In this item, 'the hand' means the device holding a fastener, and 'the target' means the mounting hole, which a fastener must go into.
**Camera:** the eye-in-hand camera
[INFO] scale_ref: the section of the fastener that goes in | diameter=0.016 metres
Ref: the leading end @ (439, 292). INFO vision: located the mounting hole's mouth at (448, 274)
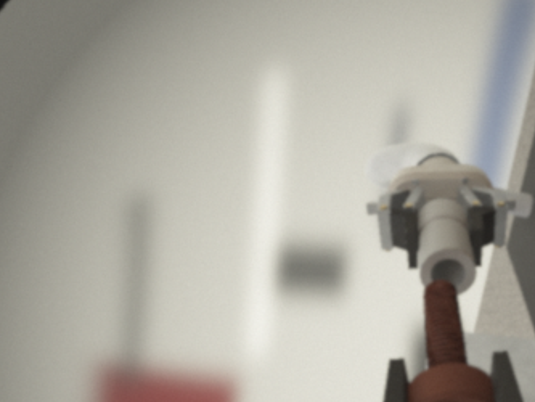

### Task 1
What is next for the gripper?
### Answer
Tilt the fastener's tail end 8.0 degrees toward the camera, pivoting on its leading end. Shift the fastener 4.5 mm right and 3.0 mm toward the camera. Then guide it straight in.
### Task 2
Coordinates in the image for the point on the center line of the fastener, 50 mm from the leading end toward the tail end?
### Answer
(449, 384)
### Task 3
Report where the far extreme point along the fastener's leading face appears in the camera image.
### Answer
(441, 304)
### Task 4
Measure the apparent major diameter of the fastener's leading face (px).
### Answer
32 px
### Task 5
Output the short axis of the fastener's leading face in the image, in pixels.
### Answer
24 px
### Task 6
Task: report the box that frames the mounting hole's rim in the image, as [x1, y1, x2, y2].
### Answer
[430, 258, 465, 289]
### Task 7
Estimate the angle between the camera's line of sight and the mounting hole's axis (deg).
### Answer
30.4 degrees
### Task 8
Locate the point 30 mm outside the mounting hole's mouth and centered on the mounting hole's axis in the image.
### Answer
(452, 311)
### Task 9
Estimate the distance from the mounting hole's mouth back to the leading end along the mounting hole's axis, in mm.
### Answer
10.3 mm
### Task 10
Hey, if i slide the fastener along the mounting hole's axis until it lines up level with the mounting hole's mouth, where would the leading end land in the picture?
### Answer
(439, 280)
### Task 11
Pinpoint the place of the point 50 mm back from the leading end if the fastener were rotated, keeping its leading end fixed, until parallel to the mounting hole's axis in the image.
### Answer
(445, 372)
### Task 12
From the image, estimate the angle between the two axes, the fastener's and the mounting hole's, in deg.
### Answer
8.0 degrees
